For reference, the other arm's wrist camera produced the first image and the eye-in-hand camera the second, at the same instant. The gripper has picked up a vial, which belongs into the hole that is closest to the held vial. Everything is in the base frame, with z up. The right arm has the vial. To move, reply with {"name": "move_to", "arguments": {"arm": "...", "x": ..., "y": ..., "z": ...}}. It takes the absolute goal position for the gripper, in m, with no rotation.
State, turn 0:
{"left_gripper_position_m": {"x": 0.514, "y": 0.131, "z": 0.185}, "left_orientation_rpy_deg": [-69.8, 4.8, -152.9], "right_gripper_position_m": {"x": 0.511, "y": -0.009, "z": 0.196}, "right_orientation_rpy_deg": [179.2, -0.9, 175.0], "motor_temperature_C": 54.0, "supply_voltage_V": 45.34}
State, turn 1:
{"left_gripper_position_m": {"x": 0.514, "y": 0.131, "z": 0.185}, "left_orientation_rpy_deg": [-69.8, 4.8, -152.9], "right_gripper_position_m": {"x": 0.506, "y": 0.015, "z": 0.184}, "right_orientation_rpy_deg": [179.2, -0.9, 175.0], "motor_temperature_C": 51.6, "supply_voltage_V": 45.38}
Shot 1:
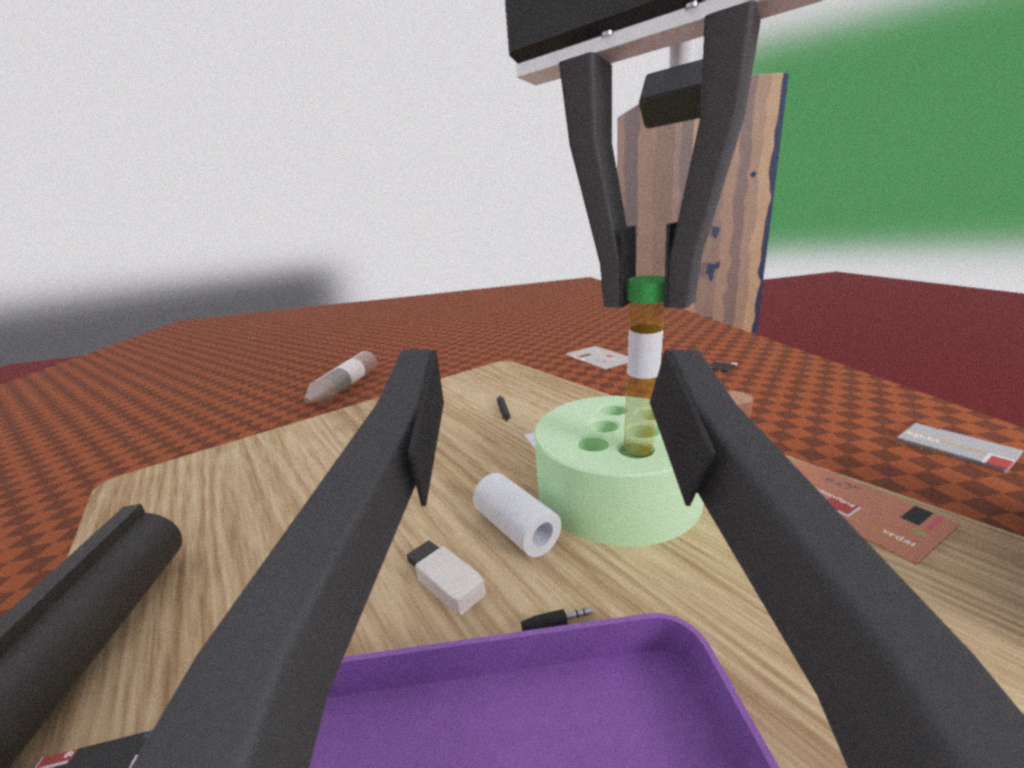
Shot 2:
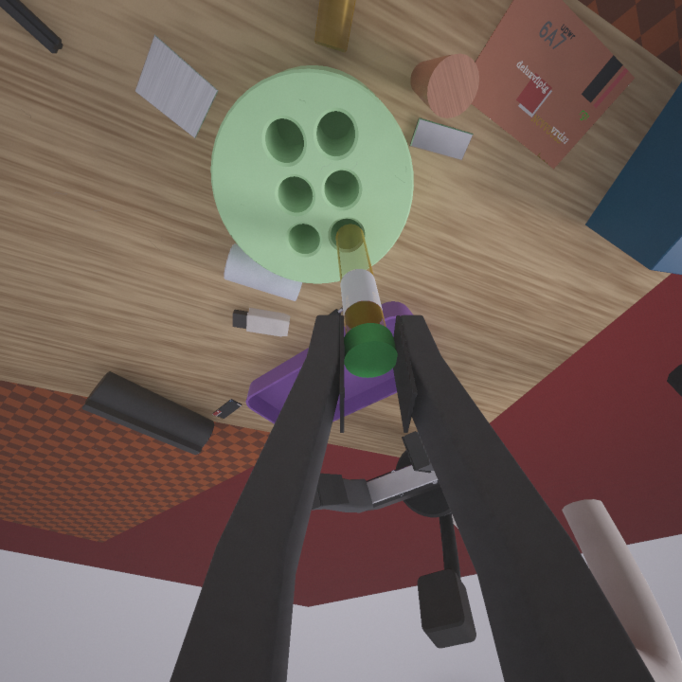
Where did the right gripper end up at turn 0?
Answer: {"x": 0.511, "y": -0.009, "z": 0.196}
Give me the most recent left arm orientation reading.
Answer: [-69.8, 4.8, -152.9]
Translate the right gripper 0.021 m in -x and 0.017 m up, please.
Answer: {"name": "move_to", "arguments": {"arm": "right", "x": 0.485, "y": 0.015, "z": 0.201}}
